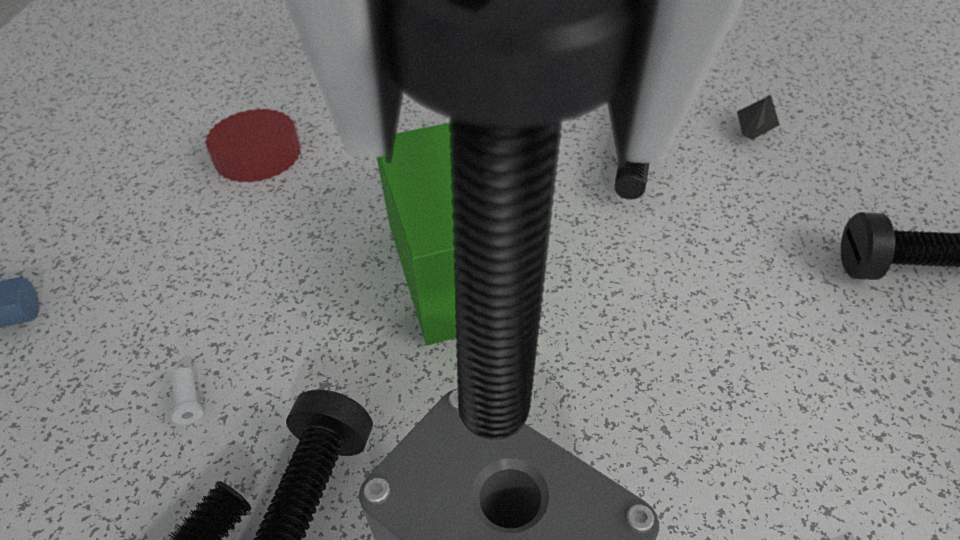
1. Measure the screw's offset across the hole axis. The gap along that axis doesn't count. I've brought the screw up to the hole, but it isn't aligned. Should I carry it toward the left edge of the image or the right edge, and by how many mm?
The right edge, 3 mm

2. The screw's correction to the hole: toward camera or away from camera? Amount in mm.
Toward camera, 2 mm.

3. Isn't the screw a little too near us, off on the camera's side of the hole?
No

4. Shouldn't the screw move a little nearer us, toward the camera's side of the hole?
Yes

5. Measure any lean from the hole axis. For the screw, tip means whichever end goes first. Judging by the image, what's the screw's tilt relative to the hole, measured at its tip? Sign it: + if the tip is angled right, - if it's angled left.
-3°
